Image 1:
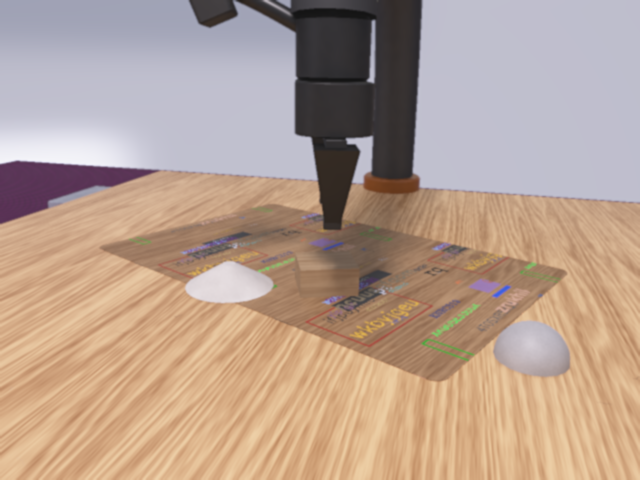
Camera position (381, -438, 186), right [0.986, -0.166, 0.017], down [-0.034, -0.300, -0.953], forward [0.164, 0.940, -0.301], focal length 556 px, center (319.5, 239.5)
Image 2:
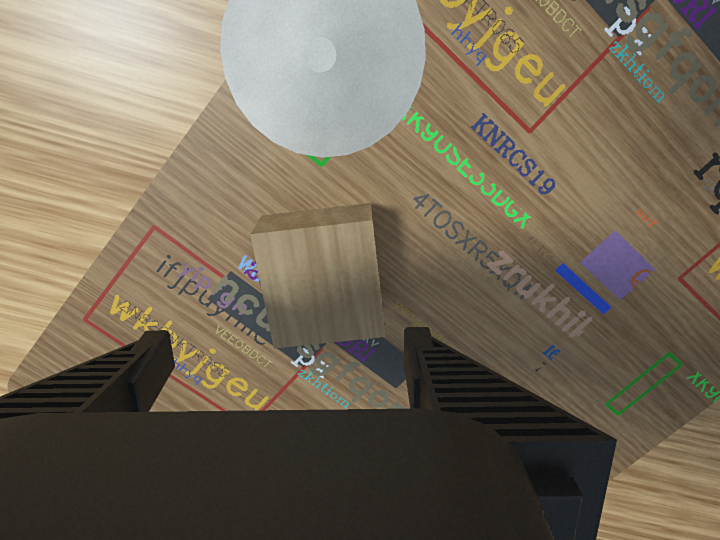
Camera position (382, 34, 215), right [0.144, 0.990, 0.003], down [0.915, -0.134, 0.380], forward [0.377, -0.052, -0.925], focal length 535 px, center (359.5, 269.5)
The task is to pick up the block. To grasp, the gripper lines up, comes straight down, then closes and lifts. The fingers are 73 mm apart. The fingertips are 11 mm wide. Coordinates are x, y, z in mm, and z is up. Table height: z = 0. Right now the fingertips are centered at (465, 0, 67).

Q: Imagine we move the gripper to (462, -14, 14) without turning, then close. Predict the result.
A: A finger hits the block on the way in.
